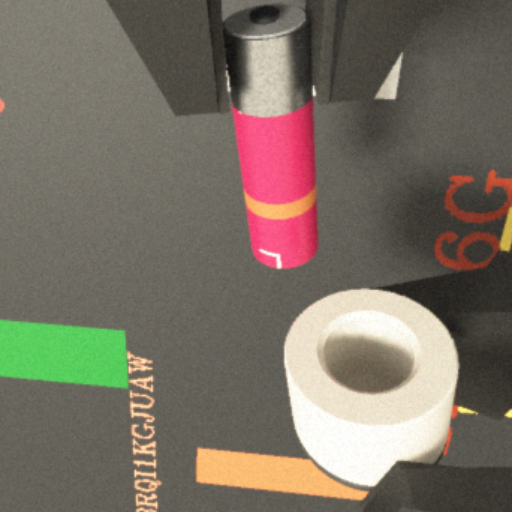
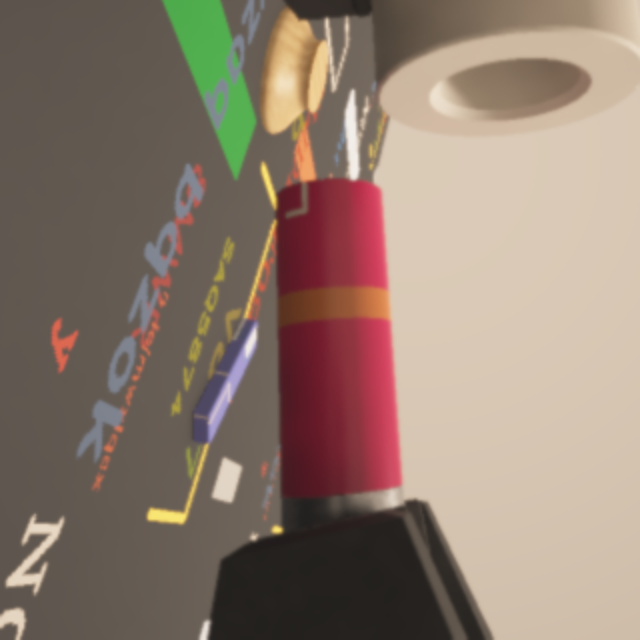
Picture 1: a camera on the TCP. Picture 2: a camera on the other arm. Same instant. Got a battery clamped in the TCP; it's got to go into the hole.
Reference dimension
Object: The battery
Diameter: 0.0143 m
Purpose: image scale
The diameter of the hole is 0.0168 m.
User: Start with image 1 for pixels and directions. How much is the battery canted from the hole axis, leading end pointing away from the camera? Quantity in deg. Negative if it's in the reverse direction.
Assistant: 1
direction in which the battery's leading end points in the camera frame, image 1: [0.14, 0.76, 0.64]
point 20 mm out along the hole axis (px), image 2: [528, 260]
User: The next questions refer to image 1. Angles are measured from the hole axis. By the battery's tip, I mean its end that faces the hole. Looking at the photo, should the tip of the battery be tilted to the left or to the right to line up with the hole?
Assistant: To the right.
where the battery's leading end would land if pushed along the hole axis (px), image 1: [287, 268]
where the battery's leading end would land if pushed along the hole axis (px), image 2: [327, 143]
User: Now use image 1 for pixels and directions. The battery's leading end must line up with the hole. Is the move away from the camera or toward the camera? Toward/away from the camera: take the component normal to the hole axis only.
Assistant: toward
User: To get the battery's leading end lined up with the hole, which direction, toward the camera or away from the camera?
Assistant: toward
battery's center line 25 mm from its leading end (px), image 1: [276, 149]
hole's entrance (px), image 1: [367, 349]
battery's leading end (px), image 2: [329, 193]
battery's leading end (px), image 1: [284, 245]
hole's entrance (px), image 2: [509, 92]
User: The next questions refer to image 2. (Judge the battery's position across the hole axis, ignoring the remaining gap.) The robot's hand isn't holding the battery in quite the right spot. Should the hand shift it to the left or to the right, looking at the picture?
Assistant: It should shift it to the right.
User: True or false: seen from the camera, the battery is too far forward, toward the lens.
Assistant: False
